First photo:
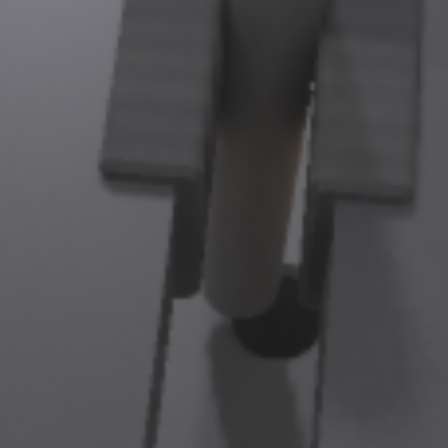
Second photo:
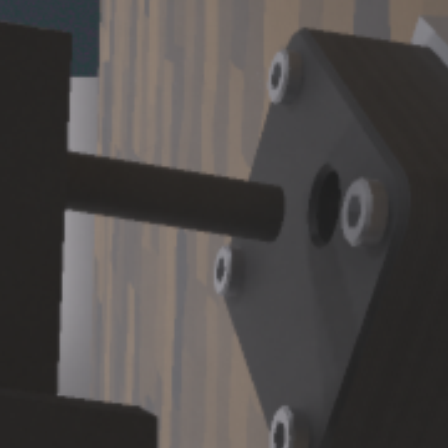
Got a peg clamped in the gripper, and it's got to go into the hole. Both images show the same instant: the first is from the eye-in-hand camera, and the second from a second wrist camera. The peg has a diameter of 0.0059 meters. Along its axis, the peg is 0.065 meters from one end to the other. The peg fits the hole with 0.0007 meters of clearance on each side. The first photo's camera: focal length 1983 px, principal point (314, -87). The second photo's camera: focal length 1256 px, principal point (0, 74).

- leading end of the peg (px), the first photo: (240, 282)
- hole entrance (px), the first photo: (278, 312)
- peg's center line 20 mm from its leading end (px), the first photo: (257, 149)
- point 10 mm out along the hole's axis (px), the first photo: (284, 253)
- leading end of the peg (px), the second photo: (274, 214)
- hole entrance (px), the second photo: (323, 205)
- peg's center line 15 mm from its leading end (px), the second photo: (133, 191)
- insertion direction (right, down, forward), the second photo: [0.98, 0.14, 0.10]
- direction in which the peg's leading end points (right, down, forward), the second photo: [0.98, 0.17, 0.12]
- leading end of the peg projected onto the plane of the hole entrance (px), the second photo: (312, 219)
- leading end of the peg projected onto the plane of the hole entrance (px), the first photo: (238, 306)
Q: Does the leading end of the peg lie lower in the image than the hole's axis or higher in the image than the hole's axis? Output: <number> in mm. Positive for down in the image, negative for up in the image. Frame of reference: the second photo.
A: 2
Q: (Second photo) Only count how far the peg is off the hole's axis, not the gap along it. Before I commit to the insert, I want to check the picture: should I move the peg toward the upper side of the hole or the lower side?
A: Move it toward the upper side in the picture.
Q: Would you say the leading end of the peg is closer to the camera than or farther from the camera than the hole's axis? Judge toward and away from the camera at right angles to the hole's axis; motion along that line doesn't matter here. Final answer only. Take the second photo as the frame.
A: farther
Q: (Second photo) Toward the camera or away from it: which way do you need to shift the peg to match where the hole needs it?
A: Toward
